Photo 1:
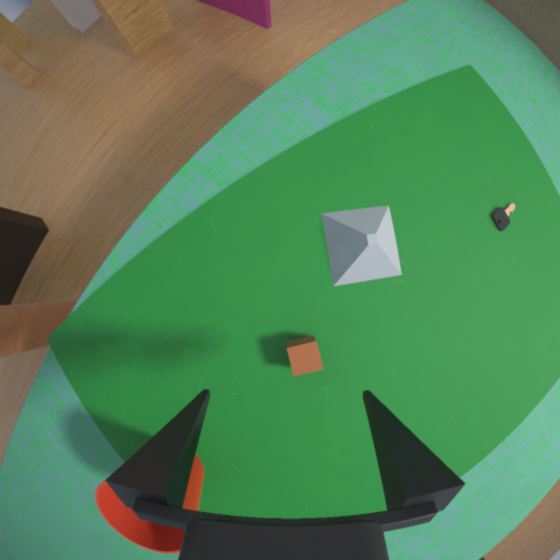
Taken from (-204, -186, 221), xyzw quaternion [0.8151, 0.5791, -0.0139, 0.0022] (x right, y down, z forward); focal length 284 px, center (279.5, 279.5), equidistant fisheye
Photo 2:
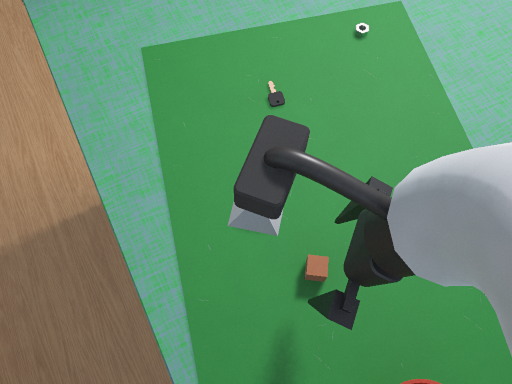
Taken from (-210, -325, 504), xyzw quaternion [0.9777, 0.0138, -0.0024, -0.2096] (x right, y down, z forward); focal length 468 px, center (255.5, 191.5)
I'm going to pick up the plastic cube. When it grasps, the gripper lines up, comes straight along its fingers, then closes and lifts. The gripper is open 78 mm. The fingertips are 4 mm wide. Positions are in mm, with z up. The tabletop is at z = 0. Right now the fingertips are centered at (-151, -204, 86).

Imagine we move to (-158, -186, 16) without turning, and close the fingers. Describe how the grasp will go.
It's held firmly, and lifts cleanly.

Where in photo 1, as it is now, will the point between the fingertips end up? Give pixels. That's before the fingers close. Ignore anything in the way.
(307, 341)
